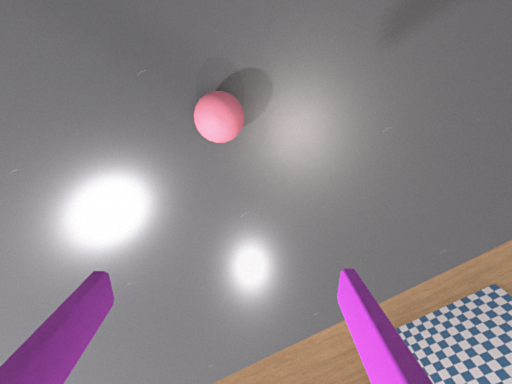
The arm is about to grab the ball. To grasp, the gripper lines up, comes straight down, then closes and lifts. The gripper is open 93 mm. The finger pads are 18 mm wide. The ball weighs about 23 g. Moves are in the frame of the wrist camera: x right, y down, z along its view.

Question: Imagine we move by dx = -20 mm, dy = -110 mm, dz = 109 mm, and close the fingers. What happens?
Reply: It's held firmly, and lifts cleanly.

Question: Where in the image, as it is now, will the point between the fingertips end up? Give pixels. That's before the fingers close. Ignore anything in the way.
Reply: (216, 104)

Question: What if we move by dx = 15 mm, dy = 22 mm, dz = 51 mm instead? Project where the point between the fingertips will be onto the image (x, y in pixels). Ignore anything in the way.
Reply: (260, 292)

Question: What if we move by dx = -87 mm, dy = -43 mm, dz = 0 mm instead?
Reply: (14, 180)

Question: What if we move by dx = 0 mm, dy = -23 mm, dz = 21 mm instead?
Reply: (231, 224)

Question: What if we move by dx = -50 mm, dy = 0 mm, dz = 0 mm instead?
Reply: (104, 285)
